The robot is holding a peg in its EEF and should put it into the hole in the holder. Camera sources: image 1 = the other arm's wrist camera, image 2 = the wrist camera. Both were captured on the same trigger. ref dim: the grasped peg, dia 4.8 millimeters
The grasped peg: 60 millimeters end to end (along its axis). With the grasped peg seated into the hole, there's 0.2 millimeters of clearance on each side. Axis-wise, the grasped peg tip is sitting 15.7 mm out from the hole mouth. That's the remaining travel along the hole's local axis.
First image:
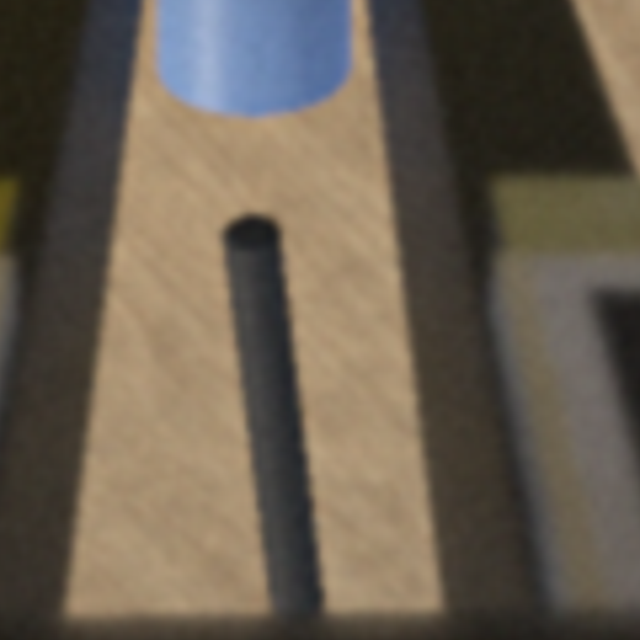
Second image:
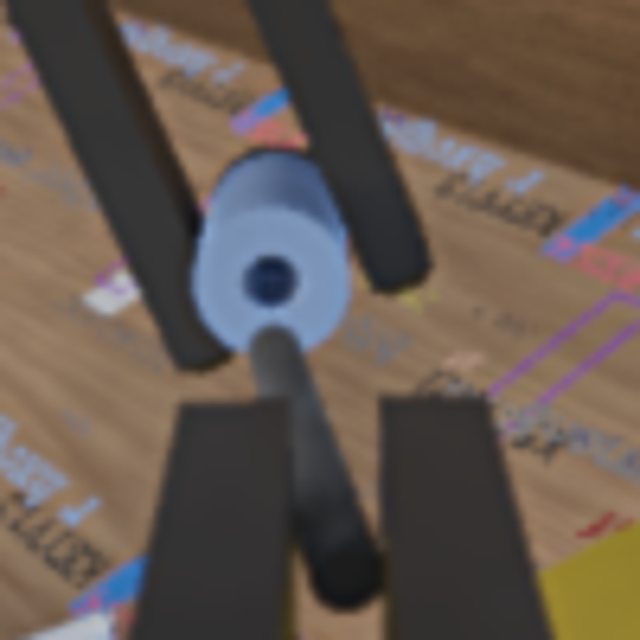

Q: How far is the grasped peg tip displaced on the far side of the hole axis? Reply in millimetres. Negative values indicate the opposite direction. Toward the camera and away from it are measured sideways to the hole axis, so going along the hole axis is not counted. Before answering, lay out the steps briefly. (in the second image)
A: The second image: tip at [273, 349], hole at [272, 283]
The first image: tip at [250, 227], hole at [254, 63]
Let g be the gap along the axis, d the offset away from the second image's camera, and s the offset to the right in the second image
s ≈ 0.6 mm
In the second image it looks 5.7 mm out along the axis: 0.26 g + 0.97 d - 0.01 s = 5.7
In the first image it looks 12.6 mm out along the axis: 0.86 g - 0.45 d - 0.23 s = 12.6
Solving: g = 15.7 mm, d = 1.7 mm
So: 1.7

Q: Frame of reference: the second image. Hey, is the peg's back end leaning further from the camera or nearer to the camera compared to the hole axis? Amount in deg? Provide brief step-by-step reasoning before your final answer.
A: If it were straight, the peg would be seen about 17° from end-on
It's seen about 14° from end-on
Its back end leans 17 - 14 = 3° nearer to the camera, so its tip points further from the camera
So: Nearer, 3 degrees

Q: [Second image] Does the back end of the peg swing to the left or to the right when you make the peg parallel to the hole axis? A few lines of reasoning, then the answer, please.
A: Tip at [273, 349]
50 mm back along its center line: [331, 527]
If it were straight, that would be at [258, 574]
The difference has a component of 69.1 px to the right
At about 15.83 px/mm, that's 69.1 / 15.83 = 4.4 mm
Its back end leans asin(4.4 / 50) = 5° that way, so its tip points to the left
So: Left

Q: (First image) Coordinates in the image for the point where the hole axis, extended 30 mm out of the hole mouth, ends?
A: [254, 394]

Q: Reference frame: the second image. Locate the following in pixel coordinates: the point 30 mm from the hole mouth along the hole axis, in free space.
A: [264, 379]

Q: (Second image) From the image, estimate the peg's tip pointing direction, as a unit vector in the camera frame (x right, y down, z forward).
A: [-0.14, -0.27, 0.95]

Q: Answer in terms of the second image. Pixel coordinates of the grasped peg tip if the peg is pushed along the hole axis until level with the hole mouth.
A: [277, 301]

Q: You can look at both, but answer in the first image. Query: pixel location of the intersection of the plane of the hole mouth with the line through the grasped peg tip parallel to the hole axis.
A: [250, 51]
